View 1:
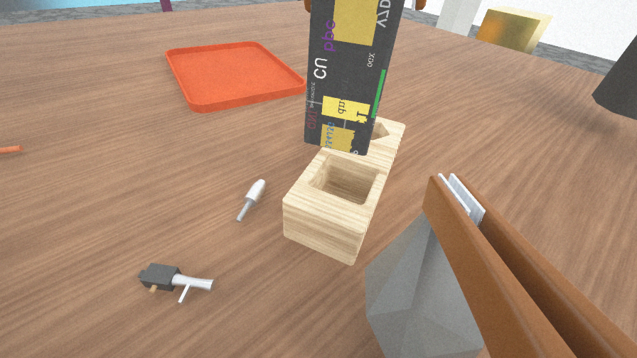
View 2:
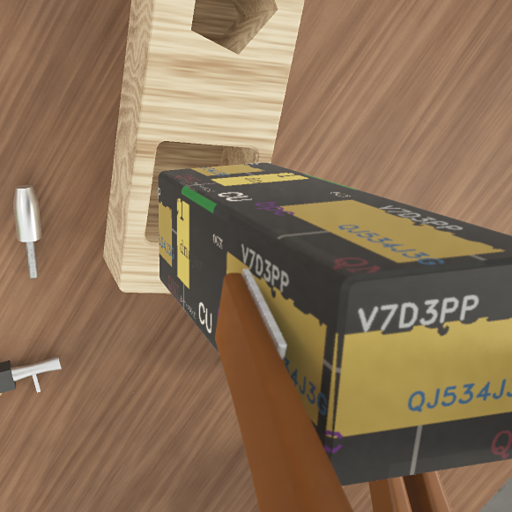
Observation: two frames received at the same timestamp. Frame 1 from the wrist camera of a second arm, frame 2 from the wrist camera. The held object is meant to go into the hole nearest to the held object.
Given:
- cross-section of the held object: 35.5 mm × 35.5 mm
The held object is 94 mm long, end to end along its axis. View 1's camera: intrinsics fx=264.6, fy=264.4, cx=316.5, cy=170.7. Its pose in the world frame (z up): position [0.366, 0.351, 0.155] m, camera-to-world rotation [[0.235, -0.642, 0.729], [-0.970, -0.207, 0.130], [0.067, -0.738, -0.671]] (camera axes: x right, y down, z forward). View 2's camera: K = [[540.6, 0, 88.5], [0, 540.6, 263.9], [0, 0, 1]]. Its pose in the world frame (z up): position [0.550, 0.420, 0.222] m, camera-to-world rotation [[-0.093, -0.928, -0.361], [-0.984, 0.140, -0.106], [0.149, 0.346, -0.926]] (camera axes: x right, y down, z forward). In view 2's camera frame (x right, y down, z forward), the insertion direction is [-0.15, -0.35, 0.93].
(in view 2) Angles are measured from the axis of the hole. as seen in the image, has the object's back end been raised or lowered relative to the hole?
it's been raised.
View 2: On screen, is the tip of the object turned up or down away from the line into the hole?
down
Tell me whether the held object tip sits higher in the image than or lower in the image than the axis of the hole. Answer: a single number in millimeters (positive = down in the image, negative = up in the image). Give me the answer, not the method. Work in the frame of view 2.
1
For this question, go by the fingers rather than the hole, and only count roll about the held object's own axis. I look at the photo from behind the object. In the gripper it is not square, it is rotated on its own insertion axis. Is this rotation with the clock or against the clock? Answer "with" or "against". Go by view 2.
against
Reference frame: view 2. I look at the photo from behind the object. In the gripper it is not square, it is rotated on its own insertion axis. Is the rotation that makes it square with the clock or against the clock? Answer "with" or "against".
with
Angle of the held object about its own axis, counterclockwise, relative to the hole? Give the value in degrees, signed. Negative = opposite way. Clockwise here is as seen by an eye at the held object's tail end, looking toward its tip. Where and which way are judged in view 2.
9
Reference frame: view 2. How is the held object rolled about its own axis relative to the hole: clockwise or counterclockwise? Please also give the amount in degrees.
9° counterclockwise
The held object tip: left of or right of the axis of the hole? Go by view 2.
Left
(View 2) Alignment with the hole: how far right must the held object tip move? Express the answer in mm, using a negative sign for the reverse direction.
7
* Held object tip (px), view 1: (340, 133)
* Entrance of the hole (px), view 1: (345, 175)
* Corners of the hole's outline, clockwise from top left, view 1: (329, 152), (379, 168), (363, 205), (307, 184)
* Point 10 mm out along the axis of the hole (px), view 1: (347, 164)
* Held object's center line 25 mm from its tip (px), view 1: (346, 93)
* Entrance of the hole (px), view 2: (200, 196)
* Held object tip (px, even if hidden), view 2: (213, 223)
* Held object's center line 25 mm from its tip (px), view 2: (247, 245)
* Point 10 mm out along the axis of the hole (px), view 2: (210, 203)
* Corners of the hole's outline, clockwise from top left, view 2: (158, 140), (258, 148), (238, 247), (144, 242)
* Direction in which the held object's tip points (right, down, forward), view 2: [-0.15, -0.31, 0.94]
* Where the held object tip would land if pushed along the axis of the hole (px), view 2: (181, 199)
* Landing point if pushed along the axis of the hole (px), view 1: (334, 173)
